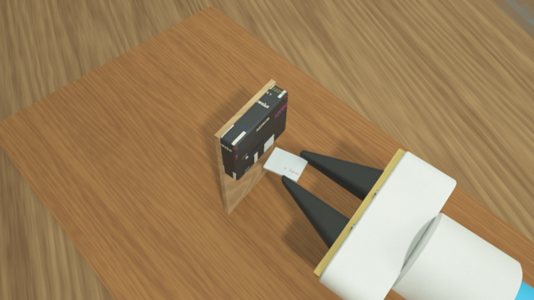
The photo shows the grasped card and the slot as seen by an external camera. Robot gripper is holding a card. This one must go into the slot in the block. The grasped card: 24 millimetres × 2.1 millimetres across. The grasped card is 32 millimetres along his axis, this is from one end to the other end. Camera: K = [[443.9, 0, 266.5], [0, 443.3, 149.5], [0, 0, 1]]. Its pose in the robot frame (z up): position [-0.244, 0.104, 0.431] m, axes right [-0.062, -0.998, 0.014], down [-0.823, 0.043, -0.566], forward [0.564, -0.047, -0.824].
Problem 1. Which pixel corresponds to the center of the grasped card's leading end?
[269, 157]
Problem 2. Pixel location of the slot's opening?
[254, 149]
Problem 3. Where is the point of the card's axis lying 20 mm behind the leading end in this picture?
[289, 166]
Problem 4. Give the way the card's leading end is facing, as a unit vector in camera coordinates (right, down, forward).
[-0.89, -0.38, 0.27]
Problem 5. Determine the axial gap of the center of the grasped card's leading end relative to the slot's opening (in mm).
14.6 mm
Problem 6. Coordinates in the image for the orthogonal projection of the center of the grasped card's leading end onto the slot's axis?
[267, 157]
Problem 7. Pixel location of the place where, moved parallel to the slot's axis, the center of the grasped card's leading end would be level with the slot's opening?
[256, 149]
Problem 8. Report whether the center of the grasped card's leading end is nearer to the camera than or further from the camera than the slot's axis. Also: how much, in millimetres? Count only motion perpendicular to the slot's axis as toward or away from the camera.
Hard to tell from this view: somewhere between 2.0 mm nearer and 9.0 mm further. A closer look or another angle would help.
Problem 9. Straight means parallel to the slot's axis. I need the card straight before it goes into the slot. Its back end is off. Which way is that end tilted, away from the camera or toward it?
Away from the camera.
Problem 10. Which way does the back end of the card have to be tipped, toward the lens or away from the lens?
Toward the lens
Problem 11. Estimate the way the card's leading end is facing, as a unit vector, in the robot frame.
[0.52, 0.86, -0.02]
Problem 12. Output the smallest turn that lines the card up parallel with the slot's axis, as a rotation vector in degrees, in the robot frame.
[1, -1, -9]
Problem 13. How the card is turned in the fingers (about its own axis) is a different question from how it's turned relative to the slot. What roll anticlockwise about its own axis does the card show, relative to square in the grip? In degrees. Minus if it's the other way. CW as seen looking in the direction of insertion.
-15
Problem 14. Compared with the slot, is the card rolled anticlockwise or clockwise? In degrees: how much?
Clockwise, 1°
